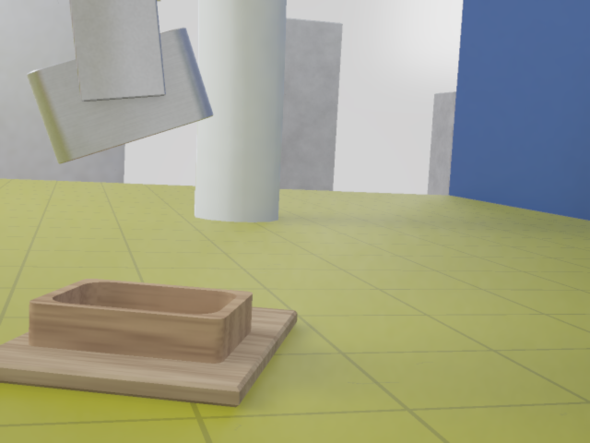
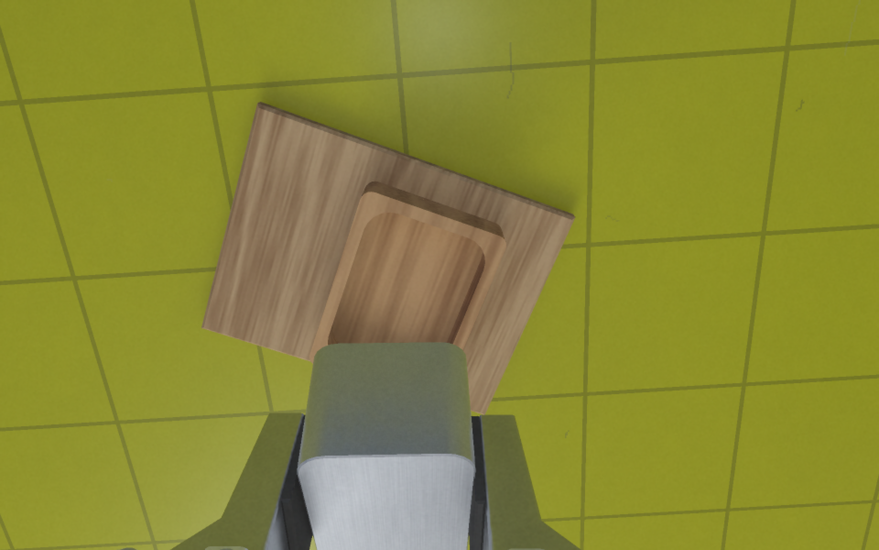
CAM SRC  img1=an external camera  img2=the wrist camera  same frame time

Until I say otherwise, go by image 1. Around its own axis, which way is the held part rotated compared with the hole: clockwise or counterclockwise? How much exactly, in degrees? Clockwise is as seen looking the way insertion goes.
19° counterclockwise
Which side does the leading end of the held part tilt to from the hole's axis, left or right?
right
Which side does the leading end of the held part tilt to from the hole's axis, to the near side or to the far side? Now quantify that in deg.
2° to the far side
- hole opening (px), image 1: (147,296)
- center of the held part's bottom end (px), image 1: (137,138)
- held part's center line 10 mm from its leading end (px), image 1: (126,106)
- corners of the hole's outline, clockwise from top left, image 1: (42,301), (92,280), (241,292), (213,316)
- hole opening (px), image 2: (404,303)
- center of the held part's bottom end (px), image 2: (393,410)
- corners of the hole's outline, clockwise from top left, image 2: (372,204), (493,246), (433,391), (321,357)
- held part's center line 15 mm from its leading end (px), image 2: (391,469)
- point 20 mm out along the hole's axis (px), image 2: (401,334)
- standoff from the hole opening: 48.2 mm
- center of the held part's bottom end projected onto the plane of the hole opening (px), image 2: (403,318)
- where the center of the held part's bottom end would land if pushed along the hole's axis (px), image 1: (132,296)
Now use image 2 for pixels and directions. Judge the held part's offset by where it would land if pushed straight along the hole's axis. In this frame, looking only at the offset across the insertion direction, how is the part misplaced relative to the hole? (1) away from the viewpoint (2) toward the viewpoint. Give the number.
1
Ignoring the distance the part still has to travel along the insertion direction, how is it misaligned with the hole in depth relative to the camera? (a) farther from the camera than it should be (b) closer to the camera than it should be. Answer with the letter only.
a
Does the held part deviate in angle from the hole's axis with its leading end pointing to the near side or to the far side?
near side
